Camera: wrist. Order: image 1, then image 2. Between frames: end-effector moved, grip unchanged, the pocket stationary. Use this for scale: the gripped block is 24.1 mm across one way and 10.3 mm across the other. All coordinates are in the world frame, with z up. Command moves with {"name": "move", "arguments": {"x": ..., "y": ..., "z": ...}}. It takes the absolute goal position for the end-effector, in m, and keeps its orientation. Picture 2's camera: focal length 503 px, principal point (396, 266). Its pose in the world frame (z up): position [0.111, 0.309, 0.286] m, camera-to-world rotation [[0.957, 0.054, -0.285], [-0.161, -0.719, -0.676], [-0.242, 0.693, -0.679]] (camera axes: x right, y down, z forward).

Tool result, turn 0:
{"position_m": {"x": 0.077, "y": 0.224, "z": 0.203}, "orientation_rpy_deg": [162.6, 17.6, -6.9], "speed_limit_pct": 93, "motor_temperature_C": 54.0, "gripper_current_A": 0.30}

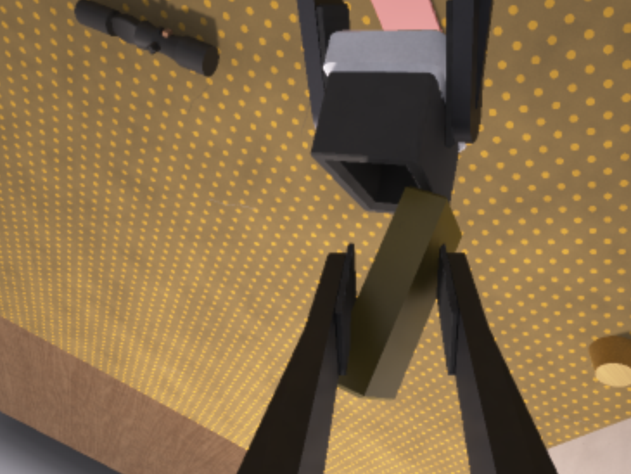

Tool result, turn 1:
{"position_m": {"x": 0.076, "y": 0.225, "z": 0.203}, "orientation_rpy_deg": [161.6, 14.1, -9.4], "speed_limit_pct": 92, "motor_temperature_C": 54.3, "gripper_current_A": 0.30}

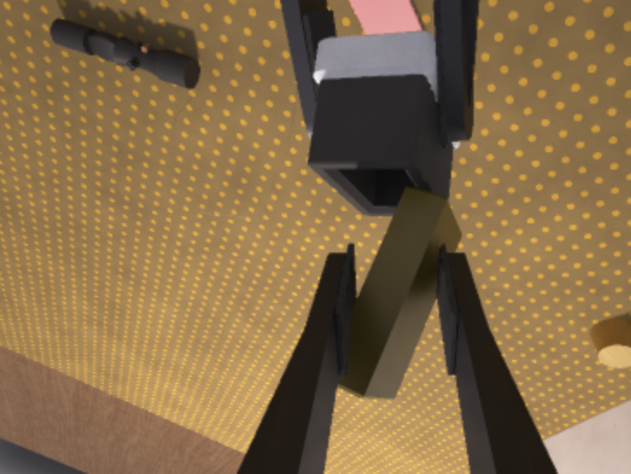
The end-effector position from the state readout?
{"x": 0.076, "y": 0.225, "z": 0.203}
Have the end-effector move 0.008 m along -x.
{"name": "move", "arguments": {"x": 0.068, "y": 0.225, "z": 0.203}}
